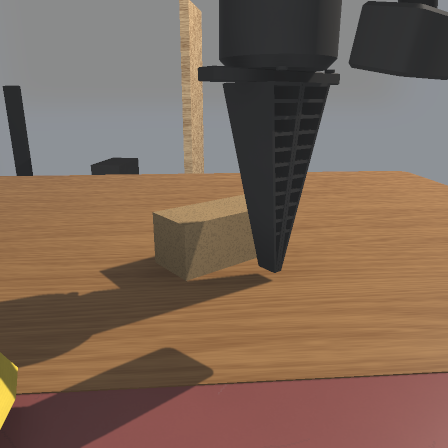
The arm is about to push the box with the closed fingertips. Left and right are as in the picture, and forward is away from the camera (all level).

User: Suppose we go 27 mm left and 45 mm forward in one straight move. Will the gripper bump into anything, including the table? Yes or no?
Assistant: Yes
